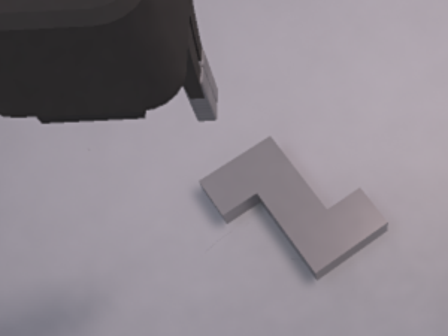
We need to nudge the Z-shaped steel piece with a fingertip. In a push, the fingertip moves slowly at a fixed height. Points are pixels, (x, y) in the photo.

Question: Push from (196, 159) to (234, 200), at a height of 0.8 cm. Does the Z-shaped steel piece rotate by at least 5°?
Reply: Yes.
